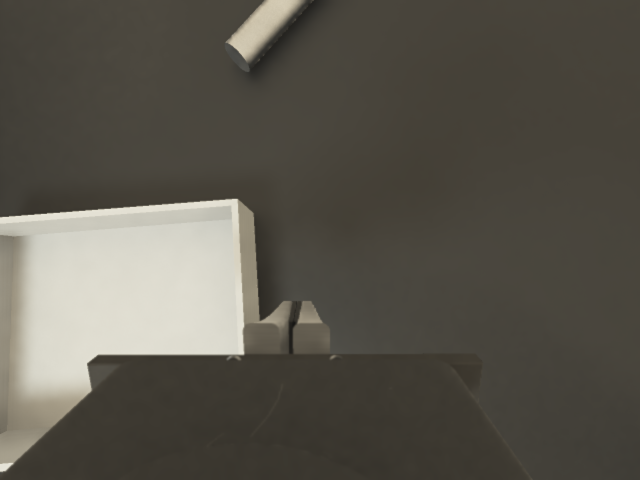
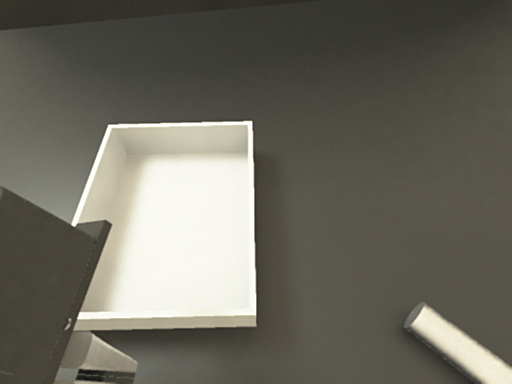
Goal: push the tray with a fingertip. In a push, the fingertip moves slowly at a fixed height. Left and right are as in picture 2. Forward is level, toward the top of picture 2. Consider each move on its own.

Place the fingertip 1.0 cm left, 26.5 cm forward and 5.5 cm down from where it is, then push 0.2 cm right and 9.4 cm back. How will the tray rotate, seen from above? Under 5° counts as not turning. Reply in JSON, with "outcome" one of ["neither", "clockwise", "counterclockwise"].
{"outcome": "neither"}

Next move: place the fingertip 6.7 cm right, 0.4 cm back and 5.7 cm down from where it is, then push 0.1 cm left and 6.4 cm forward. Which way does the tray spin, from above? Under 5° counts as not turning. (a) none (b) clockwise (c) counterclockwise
c

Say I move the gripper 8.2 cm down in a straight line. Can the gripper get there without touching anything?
No.

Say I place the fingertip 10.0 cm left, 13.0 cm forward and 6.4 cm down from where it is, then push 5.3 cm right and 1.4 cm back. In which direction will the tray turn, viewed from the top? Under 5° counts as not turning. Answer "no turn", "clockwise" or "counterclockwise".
counterclockwise

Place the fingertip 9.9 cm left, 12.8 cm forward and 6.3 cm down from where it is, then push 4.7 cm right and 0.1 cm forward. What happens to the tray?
It slides along with almost no turn.

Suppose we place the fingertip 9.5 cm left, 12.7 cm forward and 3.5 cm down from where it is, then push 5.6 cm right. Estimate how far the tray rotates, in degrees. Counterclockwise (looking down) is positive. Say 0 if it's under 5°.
0

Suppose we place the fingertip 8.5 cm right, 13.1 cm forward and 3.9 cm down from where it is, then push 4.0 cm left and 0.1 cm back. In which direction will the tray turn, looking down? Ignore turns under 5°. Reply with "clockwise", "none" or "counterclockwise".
none
